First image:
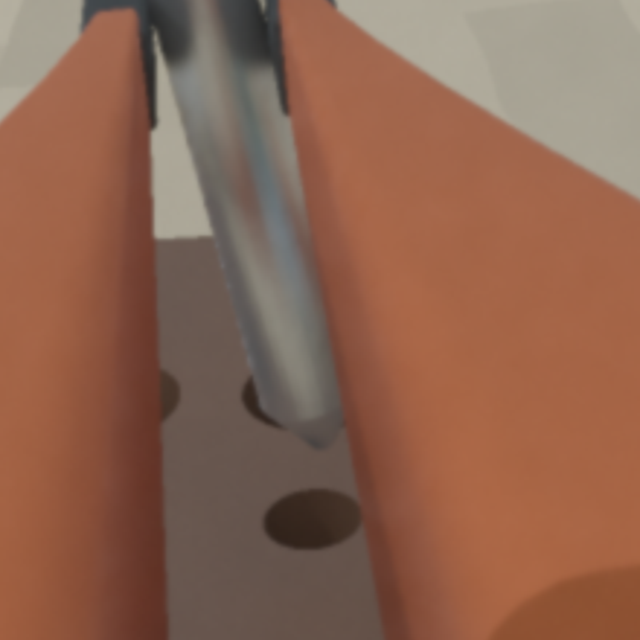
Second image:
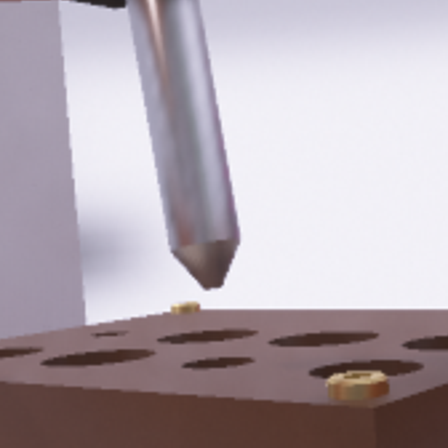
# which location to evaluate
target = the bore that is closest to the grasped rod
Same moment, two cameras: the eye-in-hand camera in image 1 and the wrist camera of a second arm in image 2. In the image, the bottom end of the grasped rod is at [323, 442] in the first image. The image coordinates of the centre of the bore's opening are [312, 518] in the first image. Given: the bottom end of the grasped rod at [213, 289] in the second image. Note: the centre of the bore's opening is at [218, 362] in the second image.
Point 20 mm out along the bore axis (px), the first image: [295, 336]
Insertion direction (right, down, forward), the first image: [0.07, 0.92, 0.39]
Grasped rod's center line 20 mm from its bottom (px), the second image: [185, 131]
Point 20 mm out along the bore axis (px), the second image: [206, 205]
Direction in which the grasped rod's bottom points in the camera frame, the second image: [0.17, 0.98, -0.03]
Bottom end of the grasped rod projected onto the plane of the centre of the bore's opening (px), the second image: [219, 365]
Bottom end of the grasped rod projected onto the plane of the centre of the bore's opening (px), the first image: [331, 529]
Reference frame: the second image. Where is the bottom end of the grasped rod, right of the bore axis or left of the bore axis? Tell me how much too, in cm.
0.01 cm right
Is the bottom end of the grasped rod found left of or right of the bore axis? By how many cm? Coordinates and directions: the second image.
0.01 cm right
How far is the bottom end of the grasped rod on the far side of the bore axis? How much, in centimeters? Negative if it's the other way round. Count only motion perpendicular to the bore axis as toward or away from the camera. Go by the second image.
-0.25
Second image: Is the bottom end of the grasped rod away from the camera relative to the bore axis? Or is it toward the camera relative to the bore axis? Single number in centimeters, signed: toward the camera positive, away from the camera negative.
0.25
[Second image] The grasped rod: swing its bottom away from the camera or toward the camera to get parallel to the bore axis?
Away
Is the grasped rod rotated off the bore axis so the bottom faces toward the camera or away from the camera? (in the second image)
Toward
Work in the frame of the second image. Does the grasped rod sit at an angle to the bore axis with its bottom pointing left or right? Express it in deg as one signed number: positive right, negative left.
5
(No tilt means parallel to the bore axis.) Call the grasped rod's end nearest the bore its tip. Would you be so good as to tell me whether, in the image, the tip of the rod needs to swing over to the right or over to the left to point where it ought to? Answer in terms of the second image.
It needs to swing 5° over to the left.
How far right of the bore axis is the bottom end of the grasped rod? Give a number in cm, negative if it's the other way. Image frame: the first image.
0.16
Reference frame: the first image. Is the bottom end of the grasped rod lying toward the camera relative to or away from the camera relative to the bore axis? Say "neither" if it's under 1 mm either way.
Toward
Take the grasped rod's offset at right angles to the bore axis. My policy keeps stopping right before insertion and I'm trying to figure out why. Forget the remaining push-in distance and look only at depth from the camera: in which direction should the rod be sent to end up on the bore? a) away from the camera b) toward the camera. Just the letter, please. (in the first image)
a
